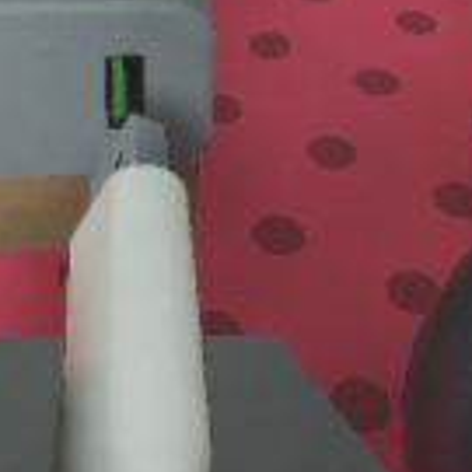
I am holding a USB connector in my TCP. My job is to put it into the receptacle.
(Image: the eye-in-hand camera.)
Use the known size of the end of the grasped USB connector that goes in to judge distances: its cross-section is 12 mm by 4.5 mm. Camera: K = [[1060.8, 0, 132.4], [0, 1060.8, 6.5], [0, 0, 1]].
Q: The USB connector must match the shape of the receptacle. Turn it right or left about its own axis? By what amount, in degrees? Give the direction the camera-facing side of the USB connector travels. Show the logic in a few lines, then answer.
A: Across its tip, its midline runs from [109, 148] to [142, 161]
Matched to the receptacle, that would run from [107, 155] to [144, 154]
So it's rolled about 27° right
Answer: 27° left
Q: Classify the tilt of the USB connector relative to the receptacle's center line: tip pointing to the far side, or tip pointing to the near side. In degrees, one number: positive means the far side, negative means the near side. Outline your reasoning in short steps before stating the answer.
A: If it were straight, the USB connector would be seen about 43° from end-on
It's seen about 37° from end-on
Its rear end leans 43 - 37 = 6° to the near side, so its tip points to the far side
Answer: 6
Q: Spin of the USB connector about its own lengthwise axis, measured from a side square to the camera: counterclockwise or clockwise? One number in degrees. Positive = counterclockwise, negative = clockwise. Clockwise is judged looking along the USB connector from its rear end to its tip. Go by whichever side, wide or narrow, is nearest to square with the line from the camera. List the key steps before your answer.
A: Across its tip, its midline runs from [109, 148] to [142, 161]
Square to the camera, that would run from [107, 155] to [144, 154]
So it's rolled about 27° clockwise
Answer: -27
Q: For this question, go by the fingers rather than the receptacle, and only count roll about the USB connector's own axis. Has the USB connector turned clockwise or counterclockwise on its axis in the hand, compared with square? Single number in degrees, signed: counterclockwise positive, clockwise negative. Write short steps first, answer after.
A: Across its tip, its midline runs from [109, 148] to [142, 161]
Square in the fingers, that would run from [107, 155] to [144, 154]
So it's rolled about 26° clockwise
Answer: -26
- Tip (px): [126, 154]
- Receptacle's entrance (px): [125, 93]
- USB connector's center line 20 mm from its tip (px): [129, 271]
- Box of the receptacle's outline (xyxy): [104, 54, 145, 129]
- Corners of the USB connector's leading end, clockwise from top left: [131, 111], [165, 124], [120, 196], [88, 184]
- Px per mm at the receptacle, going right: 7.7
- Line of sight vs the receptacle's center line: 40°
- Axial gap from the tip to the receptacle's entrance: 11.7 mm
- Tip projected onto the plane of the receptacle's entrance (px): [124, 92]
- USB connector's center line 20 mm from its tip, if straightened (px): [128, 285]
